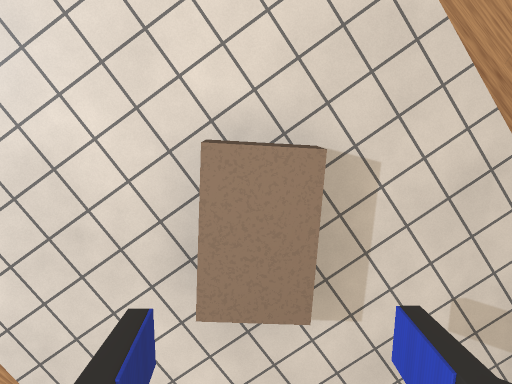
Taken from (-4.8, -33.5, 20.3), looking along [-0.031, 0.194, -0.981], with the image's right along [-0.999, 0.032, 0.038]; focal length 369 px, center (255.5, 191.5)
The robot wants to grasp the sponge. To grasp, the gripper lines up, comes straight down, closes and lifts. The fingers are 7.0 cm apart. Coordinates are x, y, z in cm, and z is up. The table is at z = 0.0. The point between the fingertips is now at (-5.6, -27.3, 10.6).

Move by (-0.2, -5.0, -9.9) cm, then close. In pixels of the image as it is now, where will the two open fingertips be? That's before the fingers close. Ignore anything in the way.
(195, 142) and (326, 143)

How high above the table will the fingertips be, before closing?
0.7 cm

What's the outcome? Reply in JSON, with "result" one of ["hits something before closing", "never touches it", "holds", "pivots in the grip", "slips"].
{"result": "holds"}

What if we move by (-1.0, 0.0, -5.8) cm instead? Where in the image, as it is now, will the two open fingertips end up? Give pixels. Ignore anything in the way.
(207, 259) and (362, 258)

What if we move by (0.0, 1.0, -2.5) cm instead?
(173, 322) and (364, 319)

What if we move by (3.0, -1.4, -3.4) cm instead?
(91, 252) and (279, 251)

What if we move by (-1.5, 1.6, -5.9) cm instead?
(221, 293) and (373, 291)

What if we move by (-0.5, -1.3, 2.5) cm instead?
(147, 346) and (462, 341)

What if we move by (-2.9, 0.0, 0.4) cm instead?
(255, 339) and (498, 335)
